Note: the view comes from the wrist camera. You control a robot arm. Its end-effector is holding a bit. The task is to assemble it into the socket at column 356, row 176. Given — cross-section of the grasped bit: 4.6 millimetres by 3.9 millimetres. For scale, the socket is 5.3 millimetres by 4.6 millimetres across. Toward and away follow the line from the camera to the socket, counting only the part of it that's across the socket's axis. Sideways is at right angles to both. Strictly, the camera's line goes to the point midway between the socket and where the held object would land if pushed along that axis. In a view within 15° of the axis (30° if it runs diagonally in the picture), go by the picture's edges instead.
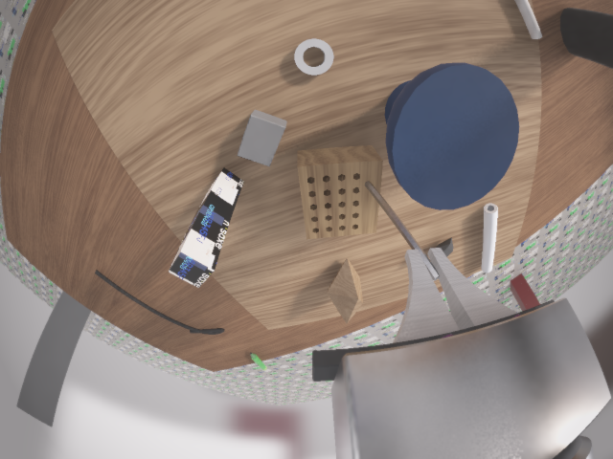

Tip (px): [367, 183]
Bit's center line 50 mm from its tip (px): [411, 241]
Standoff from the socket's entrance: 0.17 cm
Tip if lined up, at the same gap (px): [357, 177]
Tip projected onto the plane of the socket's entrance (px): [366, 181]

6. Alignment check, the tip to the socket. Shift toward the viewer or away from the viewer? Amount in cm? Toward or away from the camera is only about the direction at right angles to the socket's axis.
Toward, 0.67 cm

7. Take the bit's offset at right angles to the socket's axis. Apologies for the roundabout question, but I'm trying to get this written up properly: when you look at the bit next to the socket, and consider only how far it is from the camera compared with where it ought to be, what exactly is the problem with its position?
It's too far from the camera

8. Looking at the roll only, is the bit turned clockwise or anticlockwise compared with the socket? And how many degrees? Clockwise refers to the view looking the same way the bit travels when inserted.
Can't tell exactly from this view: probably between 11.0° clockwise and 27.0° anticlockwise. I'd look again from closer, or from another side.

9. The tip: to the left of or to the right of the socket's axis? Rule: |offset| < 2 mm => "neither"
Right

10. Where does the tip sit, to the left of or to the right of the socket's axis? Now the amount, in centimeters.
Right, 0.43 cm

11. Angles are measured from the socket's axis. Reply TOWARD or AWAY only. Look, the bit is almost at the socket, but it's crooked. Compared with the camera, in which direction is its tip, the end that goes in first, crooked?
TOWARD

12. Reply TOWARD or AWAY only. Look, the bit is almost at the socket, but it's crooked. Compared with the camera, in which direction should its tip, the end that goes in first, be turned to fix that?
AWAY
